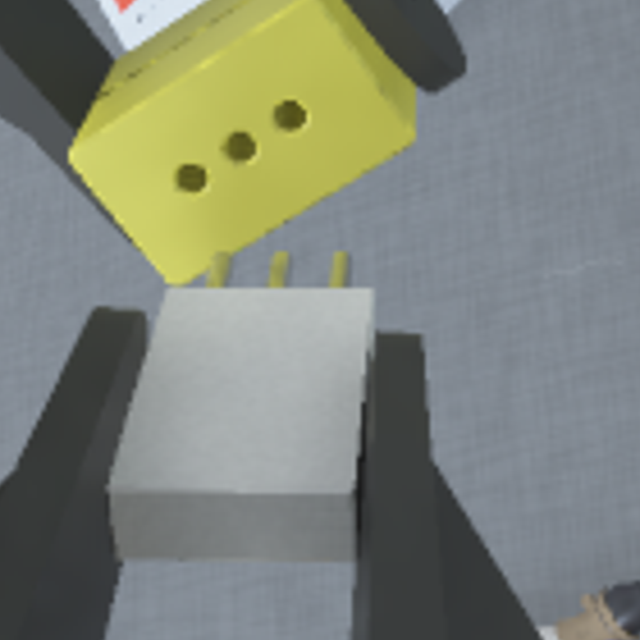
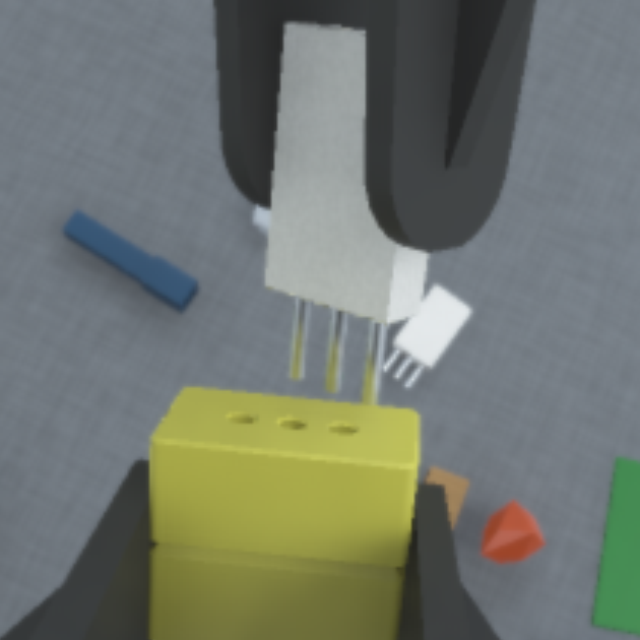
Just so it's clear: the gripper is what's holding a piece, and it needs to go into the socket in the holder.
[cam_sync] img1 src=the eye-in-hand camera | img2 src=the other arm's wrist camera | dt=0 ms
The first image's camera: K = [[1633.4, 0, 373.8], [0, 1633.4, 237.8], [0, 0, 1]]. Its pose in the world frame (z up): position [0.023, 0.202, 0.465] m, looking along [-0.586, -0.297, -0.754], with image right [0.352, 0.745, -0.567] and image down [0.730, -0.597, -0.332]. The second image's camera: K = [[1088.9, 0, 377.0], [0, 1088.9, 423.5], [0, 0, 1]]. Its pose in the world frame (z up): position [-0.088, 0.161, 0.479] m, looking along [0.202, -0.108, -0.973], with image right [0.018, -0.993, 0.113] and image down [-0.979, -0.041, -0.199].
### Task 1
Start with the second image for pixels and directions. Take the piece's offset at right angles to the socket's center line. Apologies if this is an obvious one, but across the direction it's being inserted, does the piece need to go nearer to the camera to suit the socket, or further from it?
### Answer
nearer
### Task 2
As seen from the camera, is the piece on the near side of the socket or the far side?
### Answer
far
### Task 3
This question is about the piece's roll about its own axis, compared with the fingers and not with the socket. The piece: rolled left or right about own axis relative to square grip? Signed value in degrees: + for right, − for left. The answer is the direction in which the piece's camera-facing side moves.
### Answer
6.4
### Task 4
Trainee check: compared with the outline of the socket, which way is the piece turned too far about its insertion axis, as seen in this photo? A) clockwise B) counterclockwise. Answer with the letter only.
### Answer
A
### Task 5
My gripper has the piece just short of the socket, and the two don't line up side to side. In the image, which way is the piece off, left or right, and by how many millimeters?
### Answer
Right, 3.8 mm
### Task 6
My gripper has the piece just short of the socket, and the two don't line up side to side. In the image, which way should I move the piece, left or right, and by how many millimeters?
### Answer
Left, 3.8 mm
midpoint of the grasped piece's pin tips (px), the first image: (283, 261)
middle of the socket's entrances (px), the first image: (240, 148)
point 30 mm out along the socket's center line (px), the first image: (193, 323)
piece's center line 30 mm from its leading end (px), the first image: (244, 463)
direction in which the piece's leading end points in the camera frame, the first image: [0.04, -0.45, 0.89]
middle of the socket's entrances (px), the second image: (292, 422)
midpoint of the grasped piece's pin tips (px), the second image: (331, 389)
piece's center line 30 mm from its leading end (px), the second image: (361, 106)
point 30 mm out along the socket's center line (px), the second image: (313, 116)
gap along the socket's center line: 0.2 mm
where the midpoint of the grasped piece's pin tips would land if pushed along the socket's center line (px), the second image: (331, 391)
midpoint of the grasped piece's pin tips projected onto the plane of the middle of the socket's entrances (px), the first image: (283, 260)
